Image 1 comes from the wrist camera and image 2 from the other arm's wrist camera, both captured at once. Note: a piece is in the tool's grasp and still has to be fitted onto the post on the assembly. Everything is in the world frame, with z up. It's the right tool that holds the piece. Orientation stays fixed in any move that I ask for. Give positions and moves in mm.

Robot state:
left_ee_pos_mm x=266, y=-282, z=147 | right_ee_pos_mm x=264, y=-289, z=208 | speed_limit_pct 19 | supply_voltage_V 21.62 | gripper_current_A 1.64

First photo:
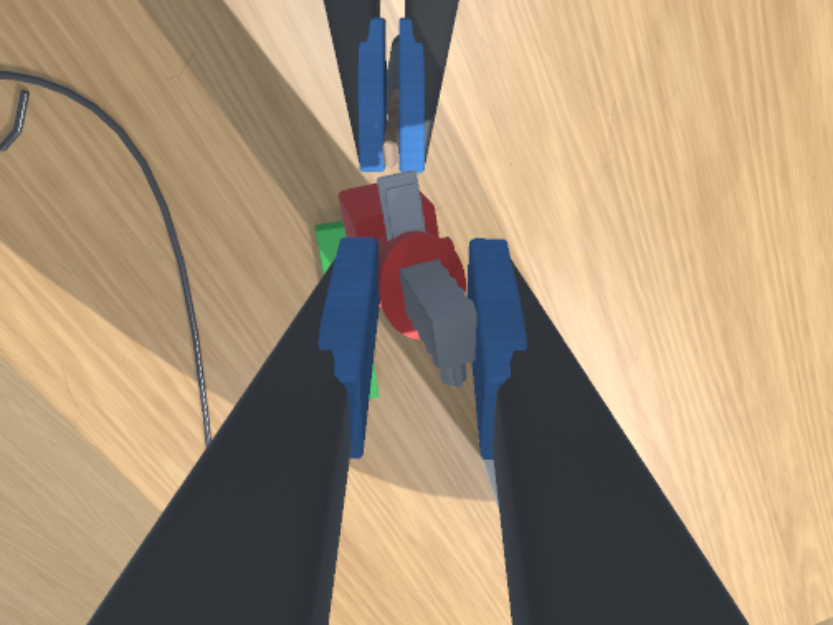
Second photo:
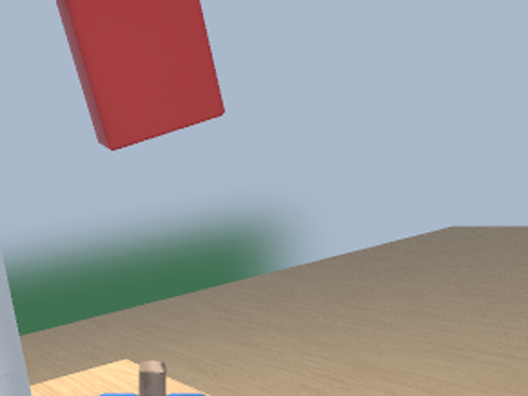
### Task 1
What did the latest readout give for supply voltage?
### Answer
21.62 V
